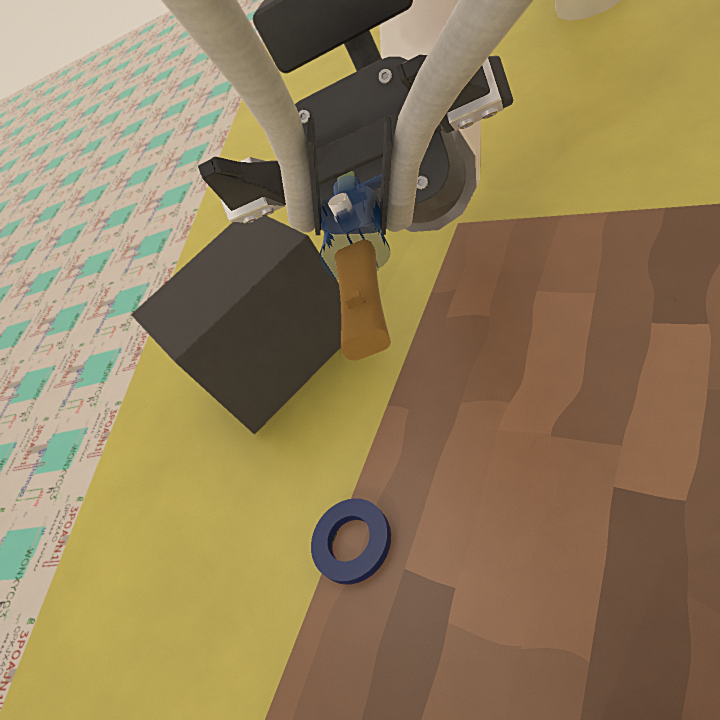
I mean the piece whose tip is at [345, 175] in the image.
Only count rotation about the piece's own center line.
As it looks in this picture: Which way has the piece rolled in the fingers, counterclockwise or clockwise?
Counterclockwise
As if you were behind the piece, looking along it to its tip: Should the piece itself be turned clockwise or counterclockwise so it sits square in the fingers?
Clockwise
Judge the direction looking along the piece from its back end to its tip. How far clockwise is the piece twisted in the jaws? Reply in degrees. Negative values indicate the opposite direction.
-25
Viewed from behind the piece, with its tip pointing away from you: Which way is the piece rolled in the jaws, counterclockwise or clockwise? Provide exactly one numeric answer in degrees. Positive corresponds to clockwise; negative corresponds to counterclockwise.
-25
